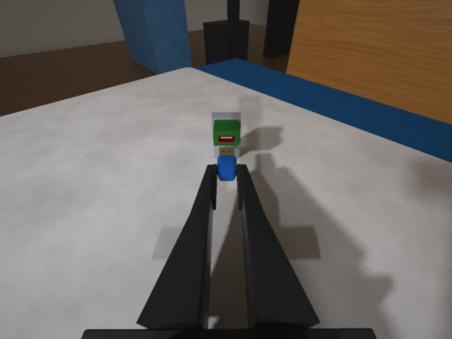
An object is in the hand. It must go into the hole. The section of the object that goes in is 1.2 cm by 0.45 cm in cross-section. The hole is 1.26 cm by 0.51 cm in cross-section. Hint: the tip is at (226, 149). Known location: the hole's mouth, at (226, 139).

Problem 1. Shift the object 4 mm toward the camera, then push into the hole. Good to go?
Yes. It's already straight, so go ahead.
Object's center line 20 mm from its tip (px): (226, 165)
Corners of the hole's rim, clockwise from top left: (218, 136), (234, 136), (233, 141), (218, 141)
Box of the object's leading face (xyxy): [219, 146, 234, 151]
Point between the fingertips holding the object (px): (226, 170)
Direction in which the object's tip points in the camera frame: [0.00, -0.70, 0.72]
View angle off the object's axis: 38°
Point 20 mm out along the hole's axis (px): (226, 154)
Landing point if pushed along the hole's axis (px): (226, 143)
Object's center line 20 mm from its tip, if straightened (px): (226, 165)
